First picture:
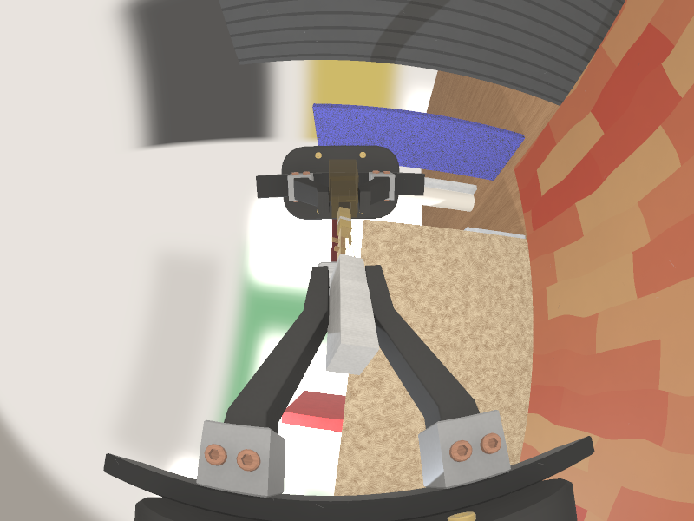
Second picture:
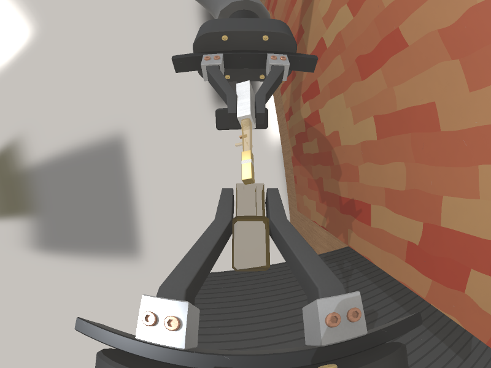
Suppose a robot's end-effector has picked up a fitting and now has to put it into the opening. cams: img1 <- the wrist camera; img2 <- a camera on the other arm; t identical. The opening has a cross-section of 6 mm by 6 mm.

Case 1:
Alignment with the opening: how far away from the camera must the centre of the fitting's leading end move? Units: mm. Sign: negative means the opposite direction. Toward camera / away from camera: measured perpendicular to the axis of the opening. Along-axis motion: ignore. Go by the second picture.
0.8
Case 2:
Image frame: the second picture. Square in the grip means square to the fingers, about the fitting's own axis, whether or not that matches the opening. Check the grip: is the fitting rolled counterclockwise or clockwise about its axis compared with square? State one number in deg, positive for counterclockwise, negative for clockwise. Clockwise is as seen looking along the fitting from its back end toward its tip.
-17.4
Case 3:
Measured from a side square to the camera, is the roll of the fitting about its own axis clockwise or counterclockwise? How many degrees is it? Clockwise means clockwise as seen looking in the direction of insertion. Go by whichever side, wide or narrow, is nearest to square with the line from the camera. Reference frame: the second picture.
Can't tell exactly from this view: somewhere between 31.0° clockwise and 12.0° counterclockwise. A closer look or another angle would help.
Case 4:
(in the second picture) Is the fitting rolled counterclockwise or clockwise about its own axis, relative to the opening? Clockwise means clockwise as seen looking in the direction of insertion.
Clockwise
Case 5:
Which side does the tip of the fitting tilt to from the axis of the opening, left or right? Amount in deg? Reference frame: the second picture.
0.7° right
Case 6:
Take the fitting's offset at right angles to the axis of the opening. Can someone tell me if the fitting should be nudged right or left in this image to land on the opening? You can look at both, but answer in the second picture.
It should be nudged right.
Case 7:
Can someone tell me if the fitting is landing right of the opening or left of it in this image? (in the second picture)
It's landing left of it.
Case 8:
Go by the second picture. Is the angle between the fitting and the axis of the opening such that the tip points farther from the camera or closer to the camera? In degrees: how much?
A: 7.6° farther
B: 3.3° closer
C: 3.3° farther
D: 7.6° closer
D
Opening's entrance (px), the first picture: [344, 207]
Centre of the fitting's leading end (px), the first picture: [343, 212]
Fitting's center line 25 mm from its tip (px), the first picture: [344, 241]
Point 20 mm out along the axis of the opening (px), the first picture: [346, 233]
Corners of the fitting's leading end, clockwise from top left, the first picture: [339, 206], [350, 209], [346, 218], [336, 215]
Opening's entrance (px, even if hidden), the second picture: [249, 188]
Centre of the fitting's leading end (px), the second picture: [248, 181]
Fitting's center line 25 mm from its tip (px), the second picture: [247, 144]
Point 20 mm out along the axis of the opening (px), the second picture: [249, 153]
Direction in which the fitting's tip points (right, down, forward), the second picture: [0.01, 0.87, -0.50]
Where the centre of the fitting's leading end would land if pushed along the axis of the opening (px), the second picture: [248, 187]
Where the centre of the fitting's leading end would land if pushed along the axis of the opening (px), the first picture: [343, 208]
